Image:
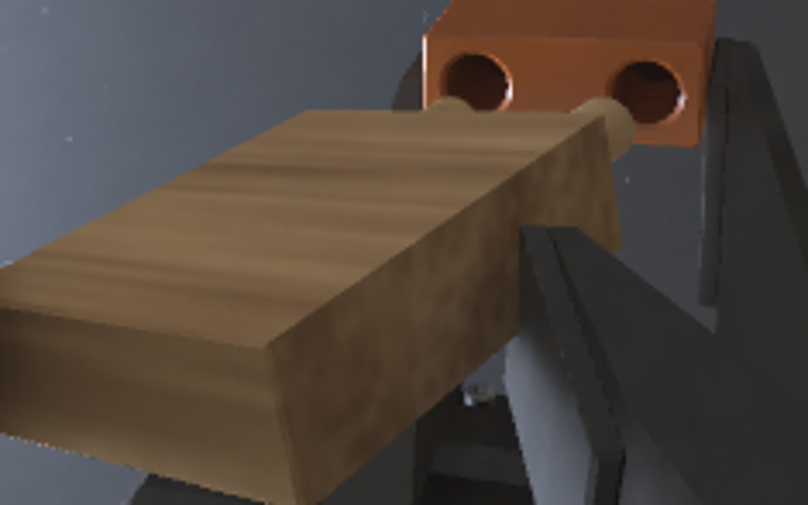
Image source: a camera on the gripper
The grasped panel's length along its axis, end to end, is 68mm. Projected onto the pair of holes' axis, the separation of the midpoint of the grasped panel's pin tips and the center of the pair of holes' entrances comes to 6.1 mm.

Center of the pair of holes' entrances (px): (558, 90)
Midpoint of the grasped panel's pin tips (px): (530, 123)
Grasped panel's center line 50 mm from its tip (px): (250, 304)
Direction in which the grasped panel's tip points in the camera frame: [0.64, -0.33, 0.69]
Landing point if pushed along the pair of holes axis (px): (539, 106)

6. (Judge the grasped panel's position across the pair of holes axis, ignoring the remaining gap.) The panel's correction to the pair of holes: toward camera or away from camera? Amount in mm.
Toward camera, 2.8 mm.

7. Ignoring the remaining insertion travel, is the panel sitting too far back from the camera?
Yes.

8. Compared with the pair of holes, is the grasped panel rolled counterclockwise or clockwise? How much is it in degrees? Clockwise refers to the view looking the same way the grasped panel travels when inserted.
Counterclockwise, 10 degrees

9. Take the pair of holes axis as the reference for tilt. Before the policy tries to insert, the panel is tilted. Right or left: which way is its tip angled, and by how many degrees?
Right, 17 degrees

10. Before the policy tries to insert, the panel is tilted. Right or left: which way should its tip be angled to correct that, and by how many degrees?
Left, 17 degrees

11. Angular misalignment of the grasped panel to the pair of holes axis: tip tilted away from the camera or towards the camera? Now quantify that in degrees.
Towards, 9 degrees

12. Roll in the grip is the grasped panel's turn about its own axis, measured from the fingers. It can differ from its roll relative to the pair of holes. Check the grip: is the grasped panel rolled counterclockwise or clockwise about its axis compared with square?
Counterclockwise

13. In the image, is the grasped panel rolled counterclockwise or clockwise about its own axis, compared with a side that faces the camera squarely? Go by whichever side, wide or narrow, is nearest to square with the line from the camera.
Clockwise
